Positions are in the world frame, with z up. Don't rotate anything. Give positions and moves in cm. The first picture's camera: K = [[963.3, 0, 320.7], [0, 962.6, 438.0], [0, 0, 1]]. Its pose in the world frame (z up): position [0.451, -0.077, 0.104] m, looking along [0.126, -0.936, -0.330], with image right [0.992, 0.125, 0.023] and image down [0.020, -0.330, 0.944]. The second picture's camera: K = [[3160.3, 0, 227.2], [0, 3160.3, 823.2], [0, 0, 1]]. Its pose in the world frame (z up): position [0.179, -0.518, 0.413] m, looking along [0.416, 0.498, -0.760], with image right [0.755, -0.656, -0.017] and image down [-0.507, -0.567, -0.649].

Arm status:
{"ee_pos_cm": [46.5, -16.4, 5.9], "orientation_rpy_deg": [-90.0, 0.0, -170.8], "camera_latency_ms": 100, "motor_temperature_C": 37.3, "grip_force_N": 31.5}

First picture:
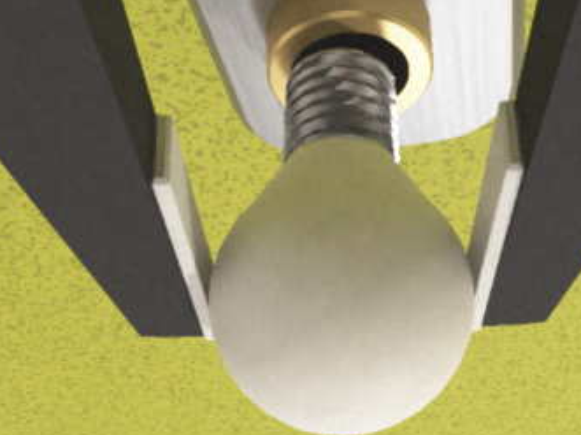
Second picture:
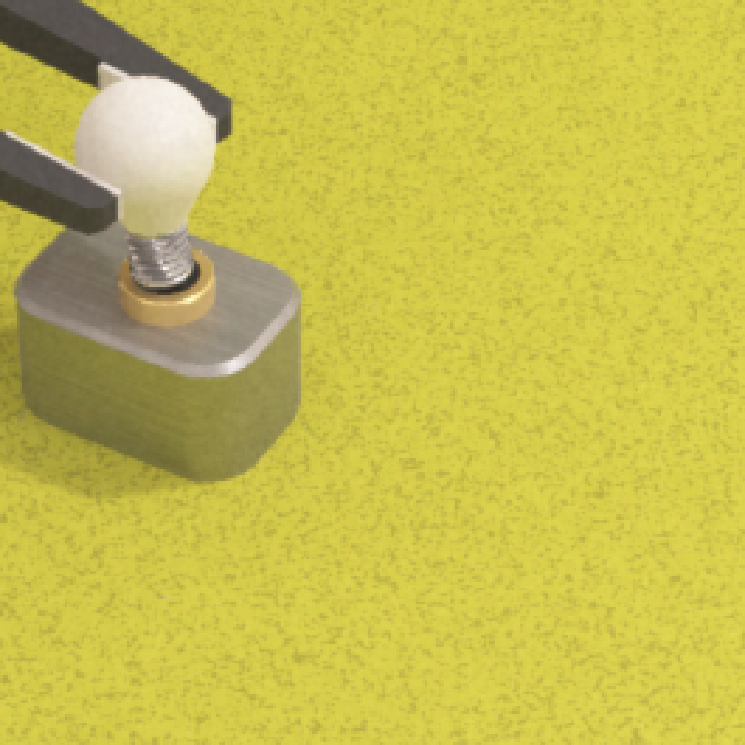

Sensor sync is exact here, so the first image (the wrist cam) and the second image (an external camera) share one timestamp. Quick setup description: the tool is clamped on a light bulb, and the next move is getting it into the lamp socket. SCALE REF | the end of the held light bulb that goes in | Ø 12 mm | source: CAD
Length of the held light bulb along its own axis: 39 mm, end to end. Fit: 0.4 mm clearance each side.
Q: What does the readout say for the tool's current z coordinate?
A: 5.9
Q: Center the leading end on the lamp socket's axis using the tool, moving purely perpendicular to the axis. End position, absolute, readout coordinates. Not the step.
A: [46.6, -16.4, 5.9]
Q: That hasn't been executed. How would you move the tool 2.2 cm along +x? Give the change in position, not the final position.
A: [2.2, 0.0, 0.0]
